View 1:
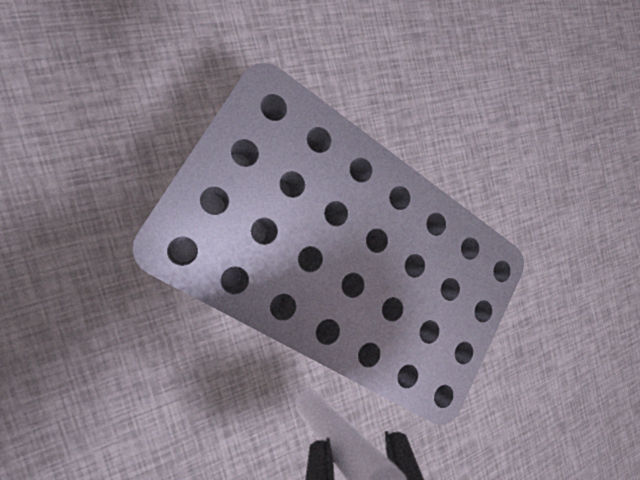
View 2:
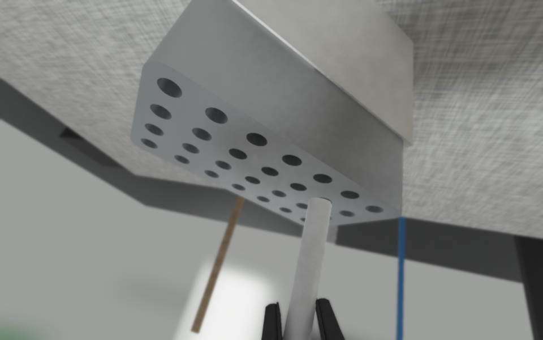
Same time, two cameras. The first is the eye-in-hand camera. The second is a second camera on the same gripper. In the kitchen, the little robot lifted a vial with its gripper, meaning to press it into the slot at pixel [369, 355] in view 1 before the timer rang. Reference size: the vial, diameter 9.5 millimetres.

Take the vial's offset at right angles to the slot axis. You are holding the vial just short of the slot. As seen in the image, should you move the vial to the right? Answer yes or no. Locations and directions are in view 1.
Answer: Yes
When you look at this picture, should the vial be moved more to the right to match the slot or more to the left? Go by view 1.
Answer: right
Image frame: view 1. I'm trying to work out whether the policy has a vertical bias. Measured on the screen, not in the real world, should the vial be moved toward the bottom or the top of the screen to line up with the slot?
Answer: Top
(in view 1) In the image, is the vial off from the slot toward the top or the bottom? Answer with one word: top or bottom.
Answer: bottom
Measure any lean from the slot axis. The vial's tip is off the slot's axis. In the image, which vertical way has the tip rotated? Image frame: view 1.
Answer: Down
